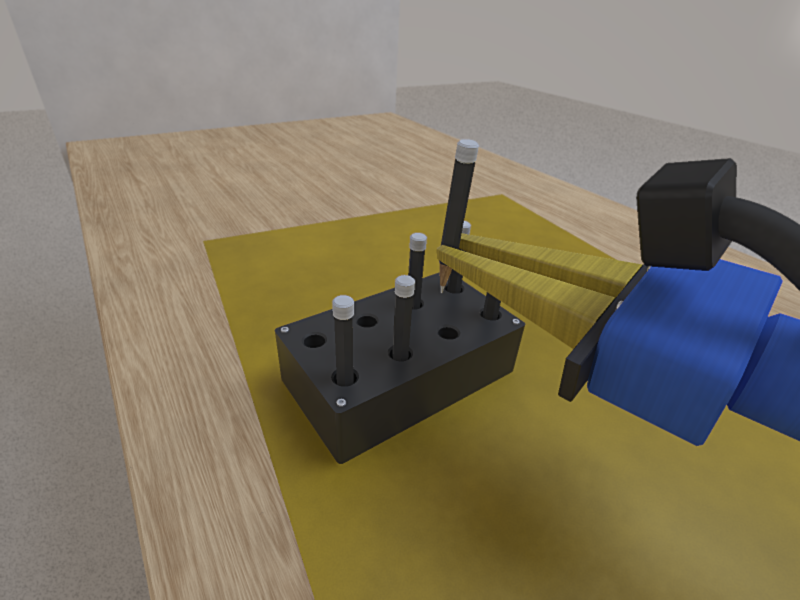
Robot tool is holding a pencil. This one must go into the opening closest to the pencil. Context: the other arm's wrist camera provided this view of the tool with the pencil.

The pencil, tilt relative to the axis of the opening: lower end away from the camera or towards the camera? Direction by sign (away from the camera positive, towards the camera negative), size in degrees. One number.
3
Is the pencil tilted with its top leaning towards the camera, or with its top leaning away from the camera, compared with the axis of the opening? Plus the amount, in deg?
Towards, 3 degrees
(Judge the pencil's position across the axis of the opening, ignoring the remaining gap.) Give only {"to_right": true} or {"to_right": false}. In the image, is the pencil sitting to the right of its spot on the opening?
{"to_right": false}
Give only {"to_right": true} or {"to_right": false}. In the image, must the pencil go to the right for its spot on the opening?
{"to_right": true}
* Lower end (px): (441, 292)
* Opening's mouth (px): (448, 331)
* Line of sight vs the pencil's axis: 55 degrees
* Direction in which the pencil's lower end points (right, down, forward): [-0.09, 0.79, 0.60]
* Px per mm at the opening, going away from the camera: 1.0
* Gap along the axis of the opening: 30 mm
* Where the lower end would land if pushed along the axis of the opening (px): (436, 331)
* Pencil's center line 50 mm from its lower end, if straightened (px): (450, 216)
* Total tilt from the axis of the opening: 4 degrees
